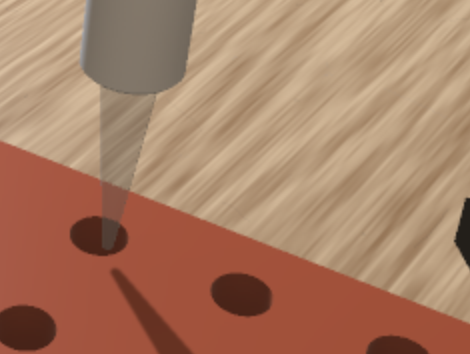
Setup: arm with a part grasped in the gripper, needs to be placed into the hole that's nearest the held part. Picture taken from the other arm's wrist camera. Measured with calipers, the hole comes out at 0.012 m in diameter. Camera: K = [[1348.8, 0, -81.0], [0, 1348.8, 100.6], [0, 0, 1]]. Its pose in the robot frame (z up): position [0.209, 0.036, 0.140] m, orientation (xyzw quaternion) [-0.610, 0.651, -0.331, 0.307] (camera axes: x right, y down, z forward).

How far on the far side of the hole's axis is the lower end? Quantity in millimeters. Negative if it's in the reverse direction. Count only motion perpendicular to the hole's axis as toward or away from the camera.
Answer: -6
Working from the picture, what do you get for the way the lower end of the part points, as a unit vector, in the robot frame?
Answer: [-0.05, 0.03, -1.00]
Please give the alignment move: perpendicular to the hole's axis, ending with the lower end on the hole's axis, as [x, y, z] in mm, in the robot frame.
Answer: [6.7, 0.2, 0.0]
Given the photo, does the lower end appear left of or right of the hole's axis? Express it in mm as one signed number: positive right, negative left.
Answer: +2
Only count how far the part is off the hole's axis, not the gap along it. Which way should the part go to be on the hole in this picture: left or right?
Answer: left
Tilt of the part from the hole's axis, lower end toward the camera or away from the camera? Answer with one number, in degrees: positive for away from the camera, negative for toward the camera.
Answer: -3.2
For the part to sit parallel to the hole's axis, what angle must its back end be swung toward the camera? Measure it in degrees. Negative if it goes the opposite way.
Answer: +3.2
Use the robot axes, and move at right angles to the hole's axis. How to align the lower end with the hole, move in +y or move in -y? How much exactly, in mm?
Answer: 0 mm
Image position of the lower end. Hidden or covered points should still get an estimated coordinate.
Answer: (107, 246)
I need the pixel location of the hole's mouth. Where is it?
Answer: (99, 235)
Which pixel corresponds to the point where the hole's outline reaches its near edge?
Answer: (96, 255)
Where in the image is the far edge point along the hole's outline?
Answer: (101, 216)
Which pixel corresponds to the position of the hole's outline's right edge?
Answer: (128, 239)
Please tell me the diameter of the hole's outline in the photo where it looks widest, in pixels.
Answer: 59 px
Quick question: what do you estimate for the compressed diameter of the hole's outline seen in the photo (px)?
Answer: 39 px
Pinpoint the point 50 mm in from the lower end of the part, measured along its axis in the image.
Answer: (137, 28)
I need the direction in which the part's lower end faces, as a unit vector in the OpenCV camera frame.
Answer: [-0.03, 0.84, 0.55]
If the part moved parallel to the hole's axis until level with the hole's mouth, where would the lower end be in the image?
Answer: (106, 258)
